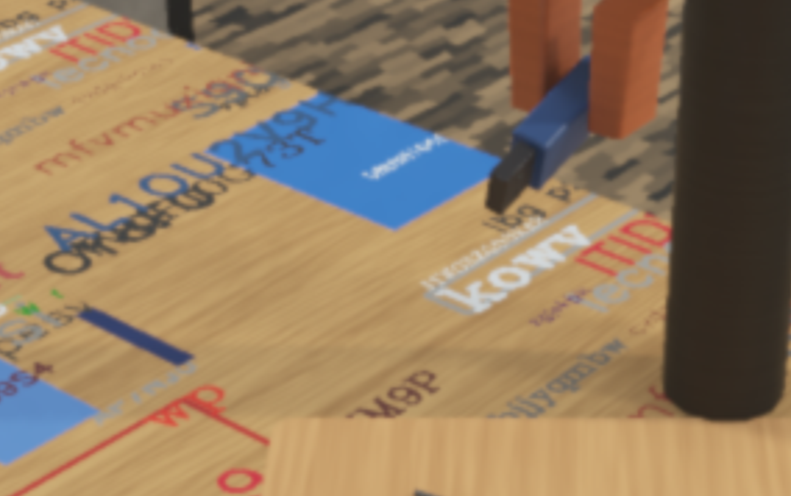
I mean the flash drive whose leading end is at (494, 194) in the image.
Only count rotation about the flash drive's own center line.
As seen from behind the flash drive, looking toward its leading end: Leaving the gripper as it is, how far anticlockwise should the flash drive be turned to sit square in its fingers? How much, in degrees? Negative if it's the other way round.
-16.7
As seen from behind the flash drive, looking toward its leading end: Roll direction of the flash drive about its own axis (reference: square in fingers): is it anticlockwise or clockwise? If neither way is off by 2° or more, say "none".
anticlockwise
